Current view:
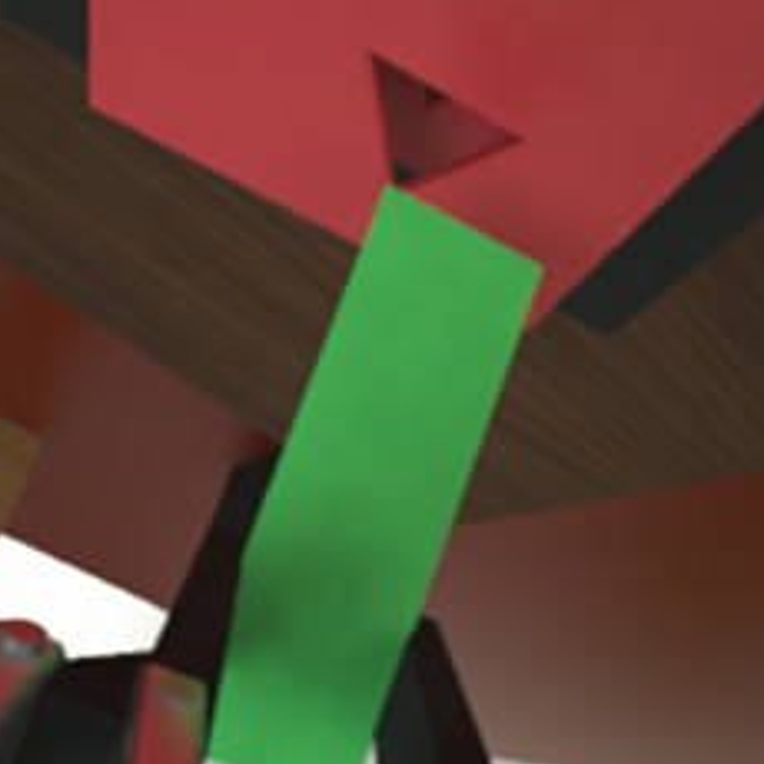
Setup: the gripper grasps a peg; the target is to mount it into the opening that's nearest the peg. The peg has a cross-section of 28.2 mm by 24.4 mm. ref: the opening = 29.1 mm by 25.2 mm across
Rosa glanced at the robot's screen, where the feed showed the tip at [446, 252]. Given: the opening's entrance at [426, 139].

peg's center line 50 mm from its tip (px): [344, 526]
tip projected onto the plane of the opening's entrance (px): [479, 156]

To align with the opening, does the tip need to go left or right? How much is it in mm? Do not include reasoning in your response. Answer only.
left, 9.7 mm

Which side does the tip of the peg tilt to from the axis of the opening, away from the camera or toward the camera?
toward

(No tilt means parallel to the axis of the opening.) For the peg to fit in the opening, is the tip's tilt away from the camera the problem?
No
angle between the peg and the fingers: 58°
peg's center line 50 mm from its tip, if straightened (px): [355, 517]
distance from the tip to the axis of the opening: 9.7 mm
